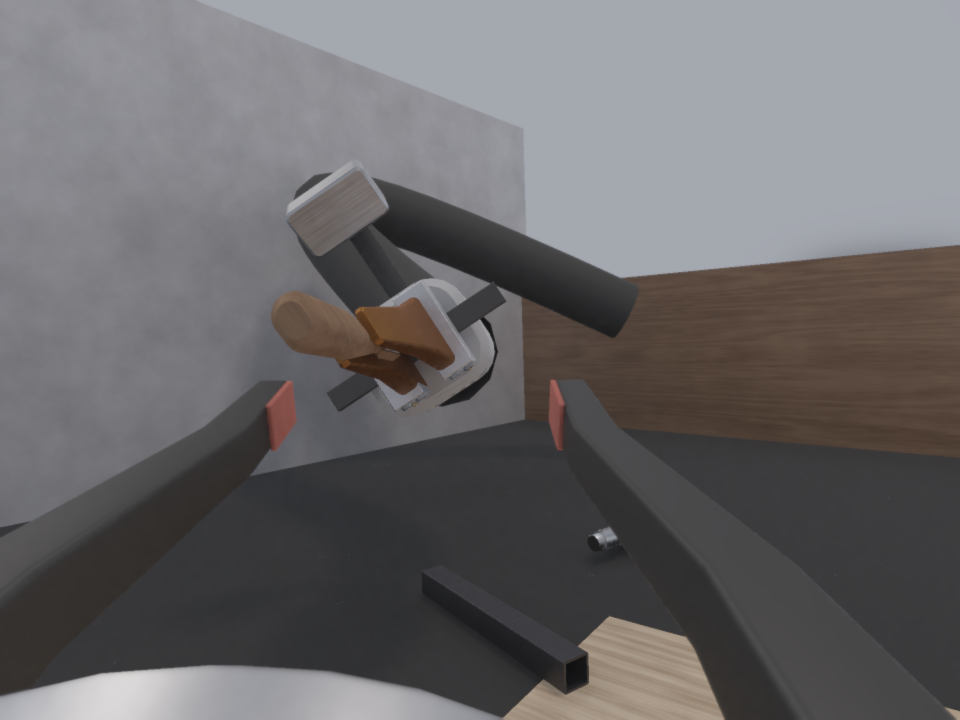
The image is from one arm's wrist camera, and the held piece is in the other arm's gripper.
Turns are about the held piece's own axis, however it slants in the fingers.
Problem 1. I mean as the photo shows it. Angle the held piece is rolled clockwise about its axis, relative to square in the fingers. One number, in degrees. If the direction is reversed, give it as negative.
-6
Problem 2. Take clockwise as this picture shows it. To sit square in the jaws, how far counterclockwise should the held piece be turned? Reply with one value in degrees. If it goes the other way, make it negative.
-6
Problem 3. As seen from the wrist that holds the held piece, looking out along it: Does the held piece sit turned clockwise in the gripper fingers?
Yes
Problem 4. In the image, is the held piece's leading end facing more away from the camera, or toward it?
Toward
